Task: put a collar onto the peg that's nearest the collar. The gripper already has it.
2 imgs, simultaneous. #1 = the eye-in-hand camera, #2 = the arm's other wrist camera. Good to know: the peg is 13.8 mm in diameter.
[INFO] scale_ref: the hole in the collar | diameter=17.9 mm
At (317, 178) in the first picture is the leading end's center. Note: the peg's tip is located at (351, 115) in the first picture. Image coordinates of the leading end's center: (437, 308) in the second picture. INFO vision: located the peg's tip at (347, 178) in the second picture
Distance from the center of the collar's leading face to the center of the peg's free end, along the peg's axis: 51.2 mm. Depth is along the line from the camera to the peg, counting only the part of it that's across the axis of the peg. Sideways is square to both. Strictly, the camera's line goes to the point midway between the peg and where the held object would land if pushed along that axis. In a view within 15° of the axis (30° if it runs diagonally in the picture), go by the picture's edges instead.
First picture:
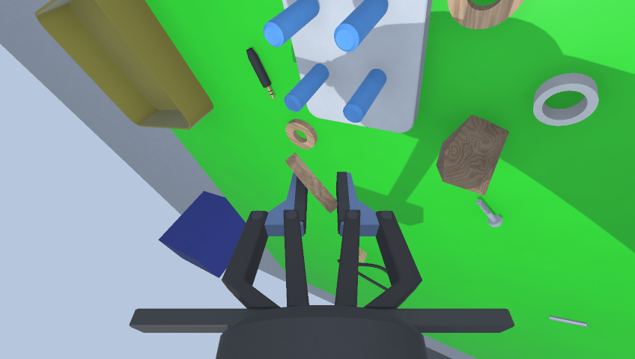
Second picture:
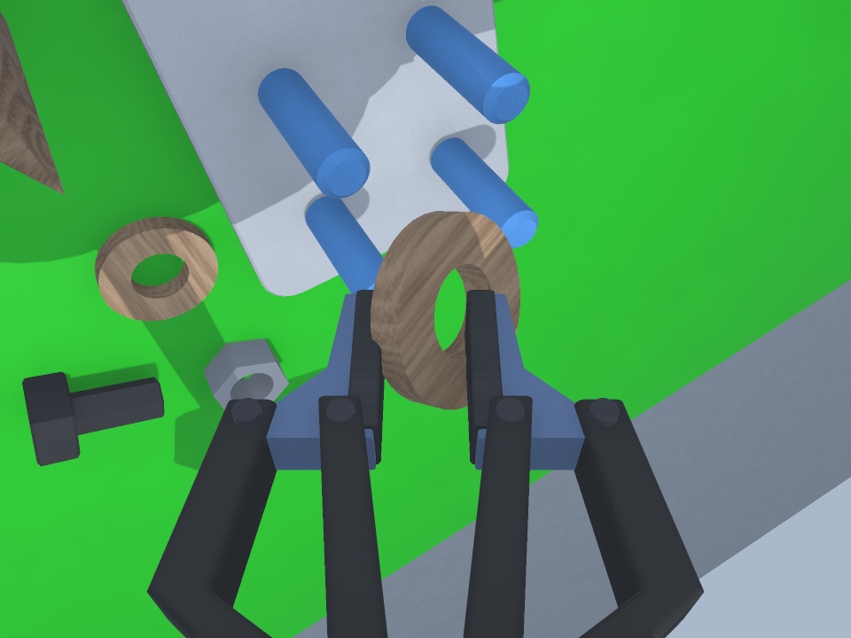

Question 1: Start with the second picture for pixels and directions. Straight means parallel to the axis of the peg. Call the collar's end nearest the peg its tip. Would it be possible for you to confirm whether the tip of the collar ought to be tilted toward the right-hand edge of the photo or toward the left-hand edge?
It ought to be tilted toward the right-hand edge.

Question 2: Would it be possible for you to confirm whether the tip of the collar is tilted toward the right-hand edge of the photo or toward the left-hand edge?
It is tilted toward the left-hand edge.

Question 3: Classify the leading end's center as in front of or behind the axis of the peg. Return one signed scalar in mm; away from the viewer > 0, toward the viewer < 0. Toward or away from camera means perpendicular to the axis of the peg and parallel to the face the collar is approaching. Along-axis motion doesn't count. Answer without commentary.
-4.0

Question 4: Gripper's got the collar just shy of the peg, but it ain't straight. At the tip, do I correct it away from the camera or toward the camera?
Toward

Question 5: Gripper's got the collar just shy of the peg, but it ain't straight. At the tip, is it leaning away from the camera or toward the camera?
Away

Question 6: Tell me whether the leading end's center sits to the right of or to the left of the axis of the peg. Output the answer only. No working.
Left

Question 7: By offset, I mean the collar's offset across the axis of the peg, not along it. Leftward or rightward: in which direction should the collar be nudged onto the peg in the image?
Rightward
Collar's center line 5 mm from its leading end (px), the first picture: (310, 184)
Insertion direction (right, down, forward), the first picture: [0.46, -0.72, 0.52]
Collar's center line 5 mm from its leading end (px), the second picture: (457, 310)
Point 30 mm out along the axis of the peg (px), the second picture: (402, 251)
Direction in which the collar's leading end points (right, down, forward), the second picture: [-0.76, -0.12, 0.64]
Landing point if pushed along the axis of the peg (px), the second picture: (335, 170)
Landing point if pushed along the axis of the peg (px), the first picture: (355, 120)

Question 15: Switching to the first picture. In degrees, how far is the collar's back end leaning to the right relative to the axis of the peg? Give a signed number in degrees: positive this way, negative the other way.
-16

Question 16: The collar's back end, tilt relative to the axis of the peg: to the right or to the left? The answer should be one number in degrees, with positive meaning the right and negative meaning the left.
-16
